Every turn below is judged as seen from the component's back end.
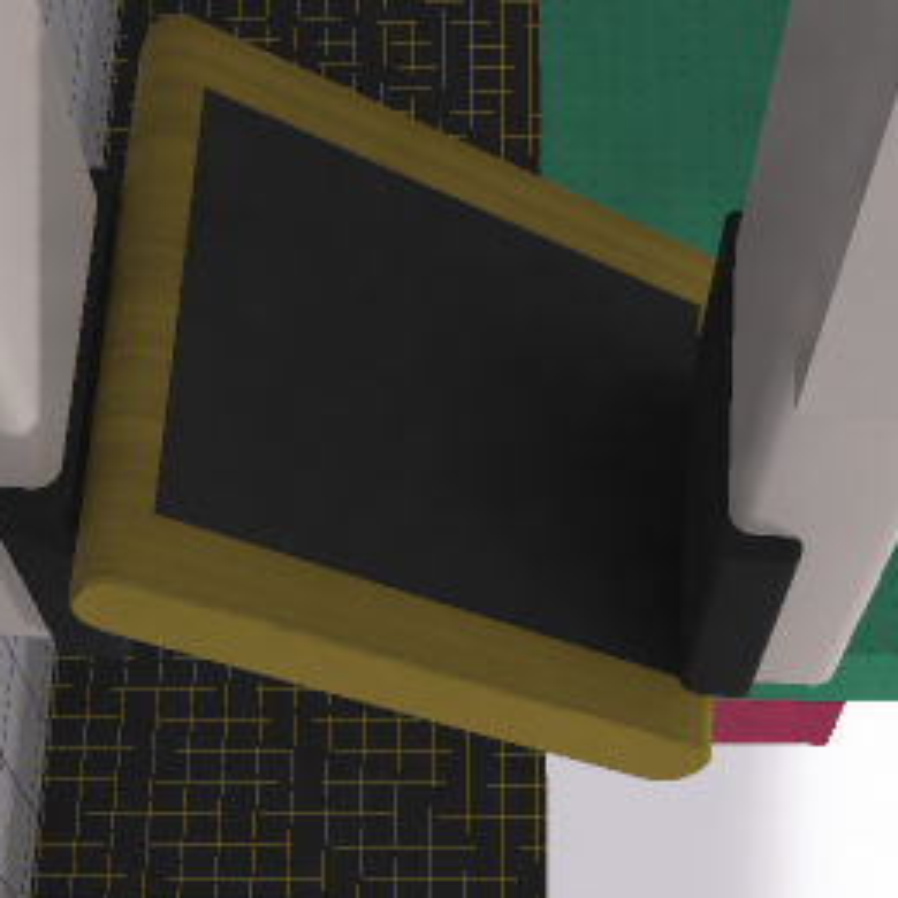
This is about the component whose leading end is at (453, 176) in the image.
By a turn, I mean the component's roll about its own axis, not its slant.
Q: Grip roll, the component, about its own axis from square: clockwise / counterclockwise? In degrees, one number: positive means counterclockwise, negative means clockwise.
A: -27
